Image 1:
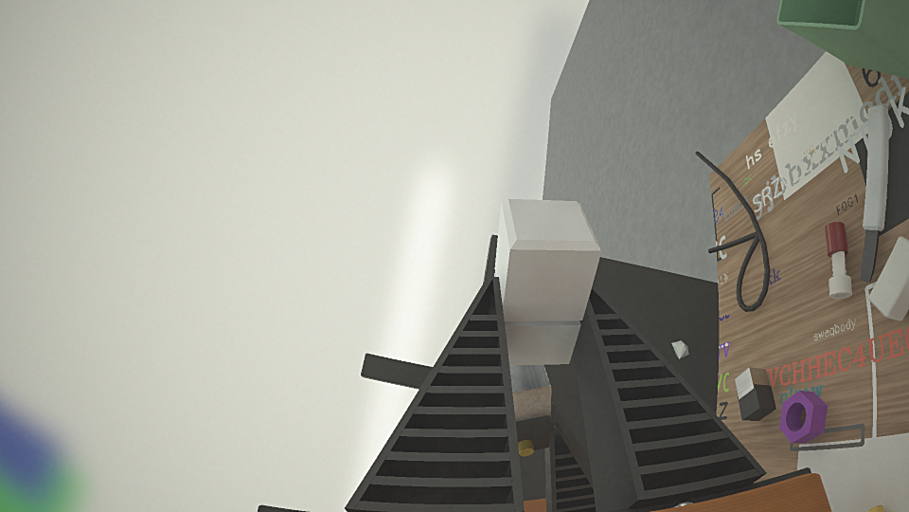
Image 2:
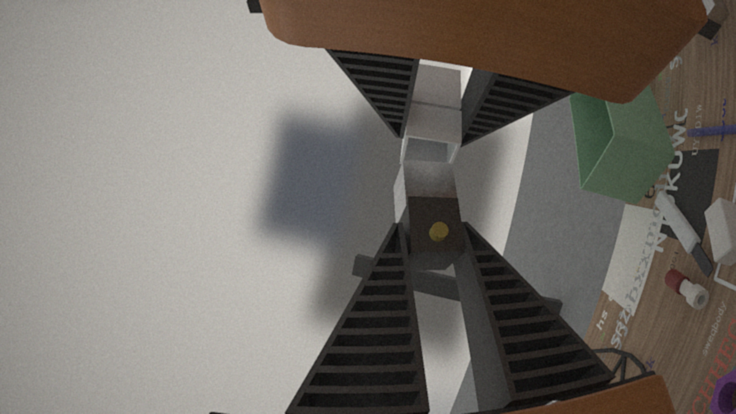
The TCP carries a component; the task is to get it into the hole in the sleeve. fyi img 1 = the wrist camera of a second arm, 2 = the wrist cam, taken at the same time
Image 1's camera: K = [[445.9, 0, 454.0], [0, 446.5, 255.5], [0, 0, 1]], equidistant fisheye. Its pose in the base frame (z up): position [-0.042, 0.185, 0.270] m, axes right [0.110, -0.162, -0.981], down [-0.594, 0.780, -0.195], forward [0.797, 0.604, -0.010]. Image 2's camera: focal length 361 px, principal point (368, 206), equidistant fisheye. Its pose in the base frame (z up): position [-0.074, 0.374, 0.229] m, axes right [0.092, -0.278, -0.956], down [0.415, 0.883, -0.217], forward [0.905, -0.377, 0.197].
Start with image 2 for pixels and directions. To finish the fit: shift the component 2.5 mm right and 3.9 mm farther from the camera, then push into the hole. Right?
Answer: Not yet. Tilt the component's back end 9° left, pivoting on its tip. Roll it 5° counterclockwise, as seen from its back end. Then make that move, and guide it straight in.
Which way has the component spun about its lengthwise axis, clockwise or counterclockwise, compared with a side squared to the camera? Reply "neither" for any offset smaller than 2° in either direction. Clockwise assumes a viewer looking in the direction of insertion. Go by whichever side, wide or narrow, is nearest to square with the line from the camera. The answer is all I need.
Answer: Clockwise
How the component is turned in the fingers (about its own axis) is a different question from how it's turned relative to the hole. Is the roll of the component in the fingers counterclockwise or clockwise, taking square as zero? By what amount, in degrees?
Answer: 5° clockwise
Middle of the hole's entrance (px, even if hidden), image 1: (528, 337)
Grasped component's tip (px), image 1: (515, 369)
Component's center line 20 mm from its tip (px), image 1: (518, 404)
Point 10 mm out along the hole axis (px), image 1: (524, 357)
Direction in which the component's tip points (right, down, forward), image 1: [-0.14, -0.81, -0.56]
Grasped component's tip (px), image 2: (421, 173)
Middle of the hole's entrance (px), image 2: (428, 154)
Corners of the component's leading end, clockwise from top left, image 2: (403, 160), (450, 162), (437, 186), (394, 184)
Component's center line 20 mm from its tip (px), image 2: (426, 218)
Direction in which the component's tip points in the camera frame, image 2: [-0.02, -0.90, 0.44]
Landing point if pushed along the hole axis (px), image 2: (423, 148)
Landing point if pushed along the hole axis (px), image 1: (520, 345)
